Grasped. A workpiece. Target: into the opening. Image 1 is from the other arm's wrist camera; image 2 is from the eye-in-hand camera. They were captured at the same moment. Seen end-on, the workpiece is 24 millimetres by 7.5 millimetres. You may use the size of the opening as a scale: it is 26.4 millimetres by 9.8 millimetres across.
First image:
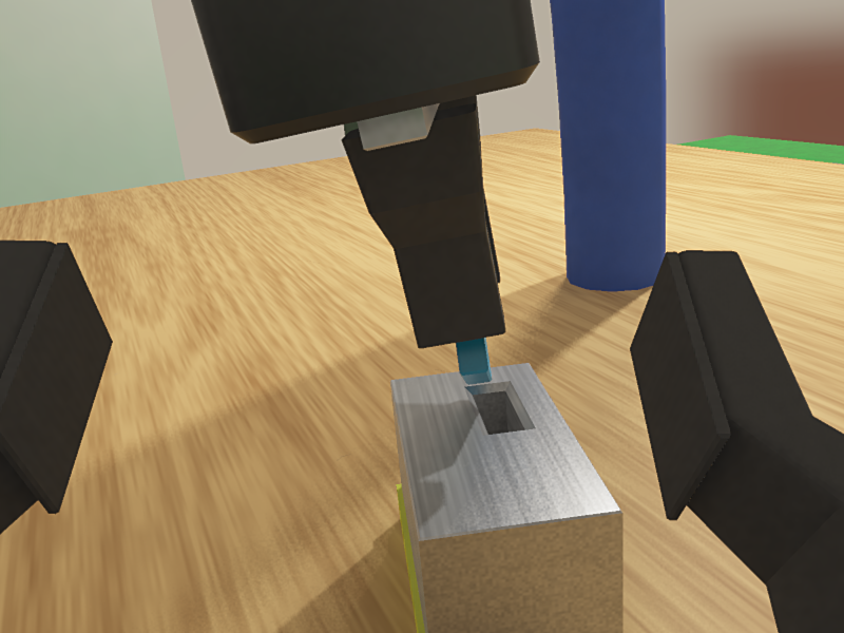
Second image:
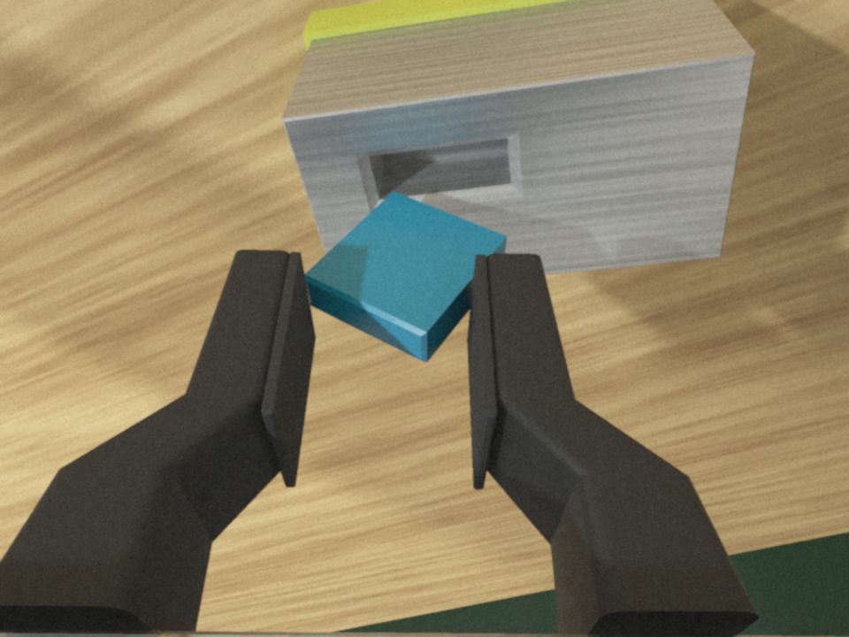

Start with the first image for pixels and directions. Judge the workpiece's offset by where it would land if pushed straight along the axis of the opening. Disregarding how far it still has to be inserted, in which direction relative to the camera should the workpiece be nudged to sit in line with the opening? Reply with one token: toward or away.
away
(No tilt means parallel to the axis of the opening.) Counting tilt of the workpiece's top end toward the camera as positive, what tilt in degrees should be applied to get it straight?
31°
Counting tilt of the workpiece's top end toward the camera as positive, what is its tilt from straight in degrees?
-31°
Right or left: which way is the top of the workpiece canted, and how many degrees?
Left, 5 degrees
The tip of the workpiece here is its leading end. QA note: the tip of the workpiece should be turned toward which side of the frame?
Left
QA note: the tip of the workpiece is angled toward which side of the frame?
Right
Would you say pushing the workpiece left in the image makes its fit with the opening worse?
Yes
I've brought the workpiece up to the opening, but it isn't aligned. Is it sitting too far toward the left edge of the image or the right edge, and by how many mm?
The left edge, 5.1 mm
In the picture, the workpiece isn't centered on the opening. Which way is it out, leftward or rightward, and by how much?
Leftward, 5.1 mm
